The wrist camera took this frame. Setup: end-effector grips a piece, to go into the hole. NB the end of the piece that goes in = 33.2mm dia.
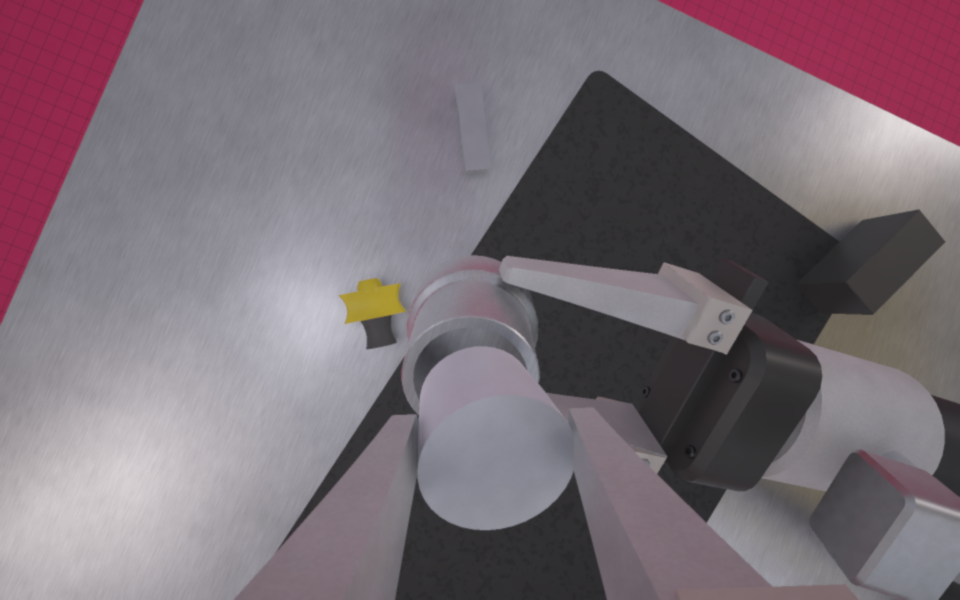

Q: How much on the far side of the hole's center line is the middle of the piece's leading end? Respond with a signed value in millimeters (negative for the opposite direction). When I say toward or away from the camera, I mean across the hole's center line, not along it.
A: -2
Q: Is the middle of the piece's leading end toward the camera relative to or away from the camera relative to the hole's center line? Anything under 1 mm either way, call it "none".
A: toward
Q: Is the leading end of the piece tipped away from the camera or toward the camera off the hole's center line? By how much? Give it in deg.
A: 1° away
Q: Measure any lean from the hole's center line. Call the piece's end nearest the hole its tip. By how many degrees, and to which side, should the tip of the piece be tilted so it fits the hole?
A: 10° to the right
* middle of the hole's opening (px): (470, 379)
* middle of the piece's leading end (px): (476, 397)
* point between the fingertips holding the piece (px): (493, 431)
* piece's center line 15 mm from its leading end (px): (487, 430)
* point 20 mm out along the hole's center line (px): (469, 420)
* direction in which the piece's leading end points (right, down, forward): [-0.18, -0.35, 0.92]
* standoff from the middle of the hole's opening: 12 mm
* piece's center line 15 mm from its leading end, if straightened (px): (476, 431)
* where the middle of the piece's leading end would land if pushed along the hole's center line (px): (477, 374)
